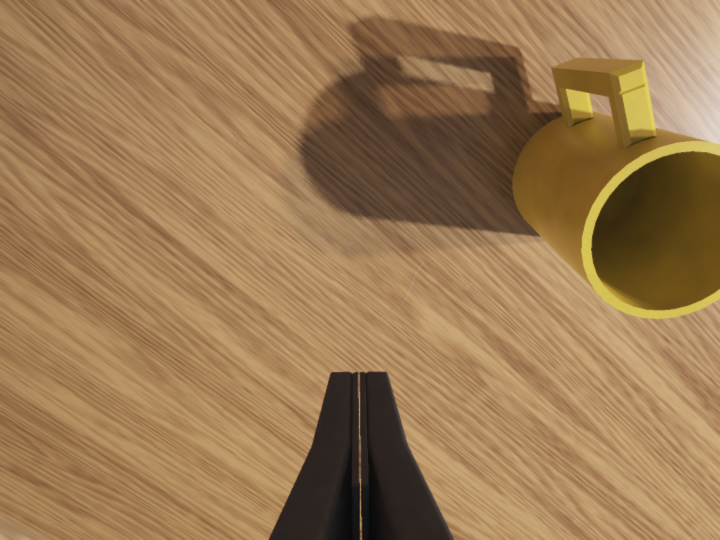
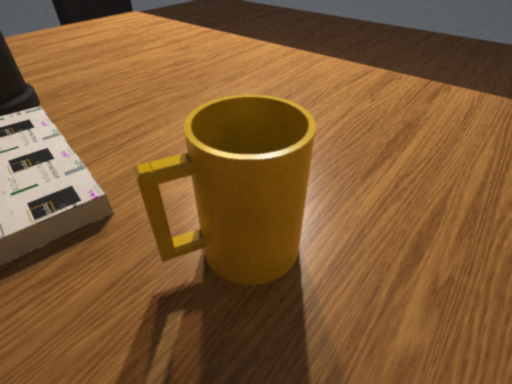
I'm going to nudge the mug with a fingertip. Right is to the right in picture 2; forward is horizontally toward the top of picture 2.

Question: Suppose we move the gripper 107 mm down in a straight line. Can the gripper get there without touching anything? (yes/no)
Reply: yes
